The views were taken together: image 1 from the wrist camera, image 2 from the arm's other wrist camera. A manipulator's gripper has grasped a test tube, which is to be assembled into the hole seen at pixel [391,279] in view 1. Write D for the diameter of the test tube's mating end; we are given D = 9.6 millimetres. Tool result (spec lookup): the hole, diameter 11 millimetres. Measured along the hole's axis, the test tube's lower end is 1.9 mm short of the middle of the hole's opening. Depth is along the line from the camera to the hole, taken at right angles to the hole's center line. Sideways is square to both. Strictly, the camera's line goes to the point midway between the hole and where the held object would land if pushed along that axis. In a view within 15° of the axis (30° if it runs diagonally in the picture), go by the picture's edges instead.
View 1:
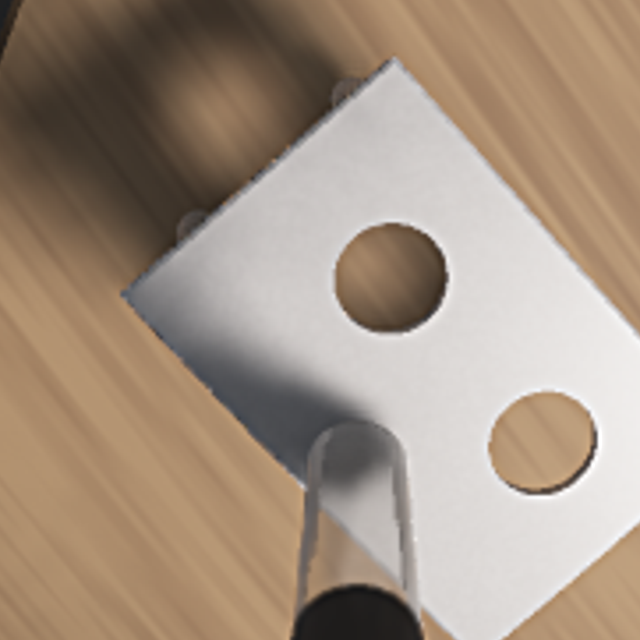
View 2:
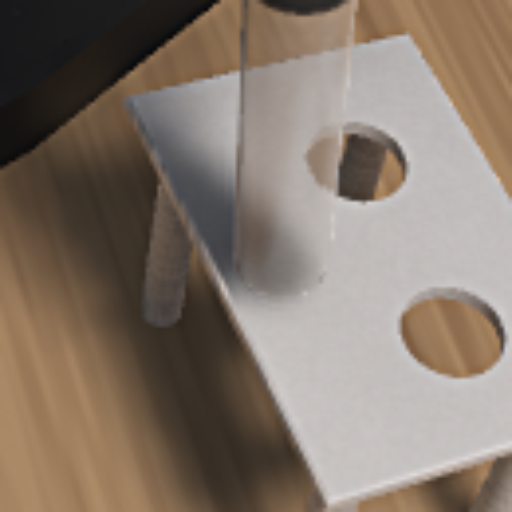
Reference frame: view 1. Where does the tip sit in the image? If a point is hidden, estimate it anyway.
[357, 463]

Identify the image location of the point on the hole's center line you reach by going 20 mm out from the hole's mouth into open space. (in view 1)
[420, 330]

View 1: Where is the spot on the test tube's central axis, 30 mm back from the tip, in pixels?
[357, 589]

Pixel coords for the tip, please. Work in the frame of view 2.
[280, 264]

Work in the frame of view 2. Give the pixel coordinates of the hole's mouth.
[357, 161]

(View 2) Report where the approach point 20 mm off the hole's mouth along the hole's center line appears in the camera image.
[392, 33]

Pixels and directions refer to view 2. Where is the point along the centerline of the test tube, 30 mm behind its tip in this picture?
[295, 56]

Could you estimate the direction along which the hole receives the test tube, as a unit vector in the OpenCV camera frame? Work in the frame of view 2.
[-0.07, 0.45, 0.89]

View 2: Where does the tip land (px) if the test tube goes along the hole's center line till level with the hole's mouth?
[277, 275]

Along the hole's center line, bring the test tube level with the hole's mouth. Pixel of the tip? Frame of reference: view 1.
[355, 457]

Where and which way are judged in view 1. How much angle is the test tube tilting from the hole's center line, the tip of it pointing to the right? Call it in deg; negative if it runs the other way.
5.7

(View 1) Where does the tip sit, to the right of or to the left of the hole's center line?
Left

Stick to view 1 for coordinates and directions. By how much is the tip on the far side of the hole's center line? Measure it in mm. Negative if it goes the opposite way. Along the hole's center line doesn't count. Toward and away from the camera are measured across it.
15

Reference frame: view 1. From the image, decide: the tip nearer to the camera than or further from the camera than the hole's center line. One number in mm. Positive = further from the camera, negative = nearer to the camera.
15

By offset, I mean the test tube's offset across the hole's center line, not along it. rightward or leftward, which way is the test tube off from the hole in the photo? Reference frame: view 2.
leftward

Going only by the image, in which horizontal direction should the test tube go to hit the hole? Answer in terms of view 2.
Rightward
